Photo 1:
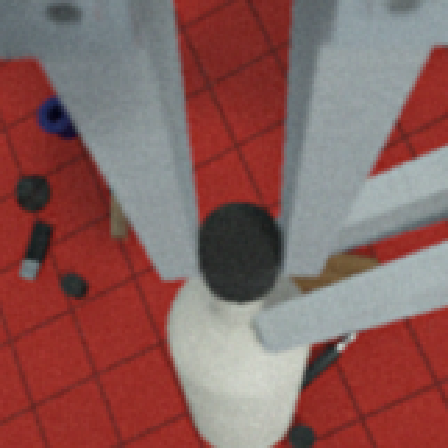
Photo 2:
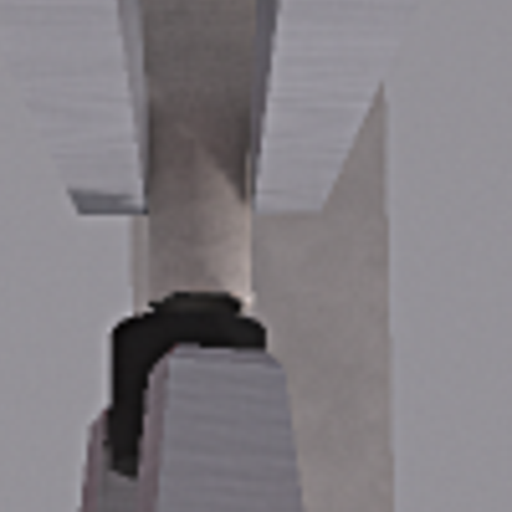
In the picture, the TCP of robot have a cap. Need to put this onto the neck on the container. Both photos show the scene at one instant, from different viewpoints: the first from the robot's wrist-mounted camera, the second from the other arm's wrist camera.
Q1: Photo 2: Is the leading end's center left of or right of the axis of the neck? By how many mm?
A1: 1 mm left
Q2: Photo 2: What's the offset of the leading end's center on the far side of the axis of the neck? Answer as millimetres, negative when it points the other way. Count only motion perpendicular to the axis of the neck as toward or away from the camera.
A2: -1
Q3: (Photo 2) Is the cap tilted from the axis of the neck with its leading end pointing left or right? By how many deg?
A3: 0 degrees
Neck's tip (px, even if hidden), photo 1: [237, 278]
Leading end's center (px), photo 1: [240, 267]
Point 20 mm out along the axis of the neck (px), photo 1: [236, 240]
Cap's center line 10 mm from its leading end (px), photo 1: [239, 248]
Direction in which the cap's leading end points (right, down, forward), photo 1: [0.02, 0.29, 0.96]
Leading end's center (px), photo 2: [188, 330]
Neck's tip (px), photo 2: [200, 307]
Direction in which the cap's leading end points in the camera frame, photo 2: [0.00, -0.95, 0.32]
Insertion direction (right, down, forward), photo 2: [0.00, -0.95, 0.32]
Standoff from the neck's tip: 3 mm
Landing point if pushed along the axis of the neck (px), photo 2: [188, 304]
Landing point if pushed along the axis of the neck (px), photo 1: [240, 271]
